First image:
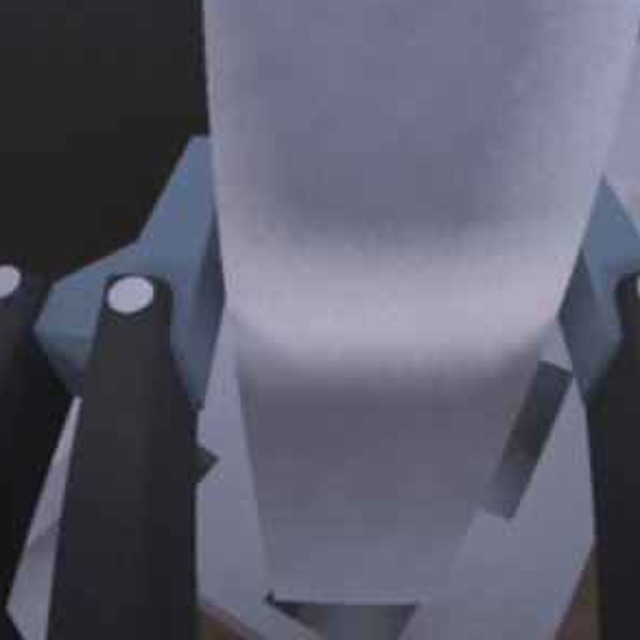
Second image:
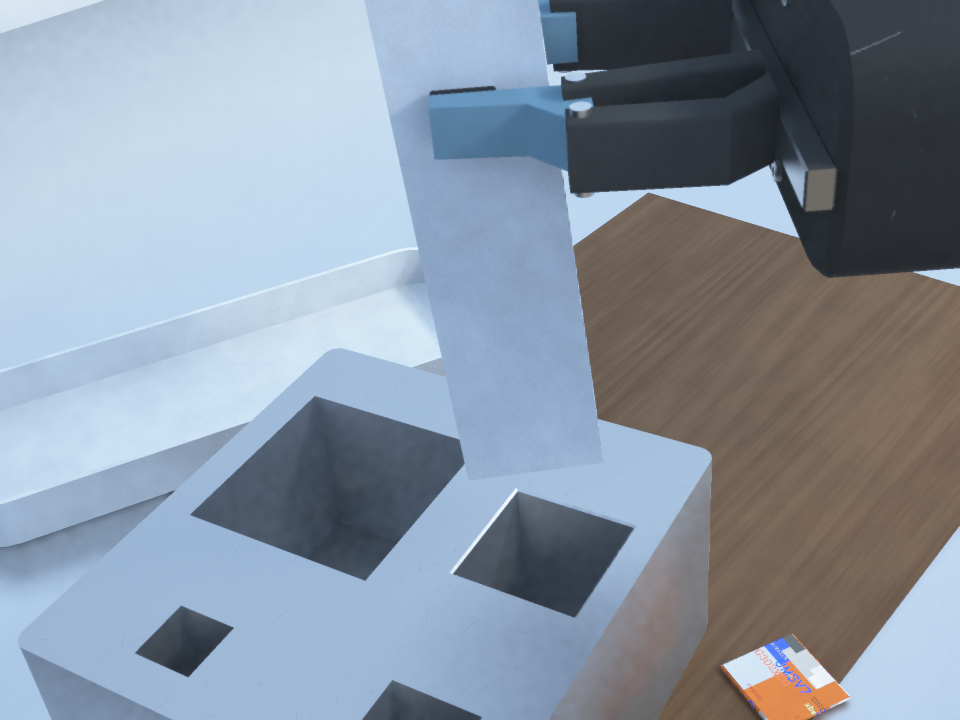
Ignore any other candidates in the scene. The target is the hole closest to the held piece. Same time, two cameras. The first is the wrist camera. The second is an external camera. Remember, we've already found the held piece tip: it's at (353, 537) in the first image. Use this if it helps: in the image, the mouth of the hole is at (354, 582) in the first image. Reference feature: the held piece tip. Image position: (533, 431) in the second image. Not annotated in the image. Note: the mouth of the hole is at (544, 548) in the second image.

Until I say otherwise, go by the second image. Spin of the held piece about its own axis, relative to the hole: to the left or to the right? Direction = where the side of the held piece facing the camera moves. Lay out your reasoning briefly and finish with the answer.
Across its tip, its midline runs from (469, 440) to (598, 423)
Matched to the hole, that would run from (477, 420) to (591, 443)
So it's rolled about 30° to the right
Final answer: Right

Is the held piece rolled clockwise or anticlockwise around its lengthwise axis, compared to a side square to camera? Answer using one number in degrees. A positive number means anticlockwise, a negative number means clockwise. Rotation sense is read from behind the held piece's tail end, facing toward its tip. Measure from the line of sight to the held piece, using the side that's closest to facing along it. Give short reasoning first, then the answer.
Across its tip, its midline runs from (469, 440) to (598, 423)
Square to the camera, that would run from (469, 443) to (597, 420)
So it's rolled about 4° clockwise
Final answer: -4

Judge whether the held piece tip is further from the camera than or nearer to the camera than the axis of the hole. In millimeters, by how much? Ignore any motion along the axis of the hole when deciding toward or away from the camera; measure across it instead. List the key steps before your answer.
The second image: tip at (533, 431), hole at (544, 548)
The first image: tip at (353, 537), hole at (354, 582)
Let g be the gap along the axis, d the offset away from the second image's camera, and s the offset to the right in the second image
s ≈ -0.5 mm
In the second image it looks 31.9 mm out along the axis: 0.72 g + 0.7 d = 31.9
In the first image it looks 0.4 mm across the axis (right is positive): 1.0 d - 0.04 s = 0.4
Solving: g = 43.9 mm, d = 0.4 mm
Final answer: 0.4 mm further

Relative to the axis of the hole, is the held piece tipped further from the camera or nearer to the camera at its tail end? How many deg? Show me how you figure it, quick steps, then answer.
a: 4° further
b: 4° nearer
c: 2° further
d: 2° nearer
If it were straight, the held piece would be seen about 51° from end-on
It's seen about 55° from end-on
Its tail end leans 55 - 51 = 4° further from the camera, so its tip points nearer to the camera
Final answer: a
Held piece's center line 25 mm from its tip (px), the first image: (359, 494)
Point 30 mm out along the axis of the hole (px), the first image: (353, 555)
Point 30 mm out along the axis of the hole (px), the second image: (538, 471)
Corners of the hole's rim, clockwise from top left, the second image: (517, 489), (633, 526), (574, 615), (452, 572)
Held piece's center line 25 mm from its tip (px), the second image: (519, 356)
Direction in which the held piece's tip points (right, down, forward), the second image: [0.17, 0.83, 0.53]
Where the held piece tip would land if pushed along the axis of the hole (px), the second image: (542, 548)
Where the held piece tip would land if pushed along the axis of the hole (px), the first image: (355, 580)

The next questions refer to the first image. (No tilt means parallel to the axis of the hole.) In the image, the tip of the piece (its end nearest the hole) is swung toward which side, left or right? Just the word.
left

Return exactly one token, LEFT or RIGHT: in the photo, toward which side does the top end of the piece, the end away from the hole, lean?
RIGHT

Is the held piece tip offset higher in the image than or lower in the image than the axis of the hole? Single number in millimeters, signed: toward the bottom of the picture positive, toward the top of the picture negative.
-0.5

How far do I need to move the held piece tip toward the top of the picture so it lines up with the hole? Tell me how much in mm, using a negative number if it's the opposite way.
-0.5
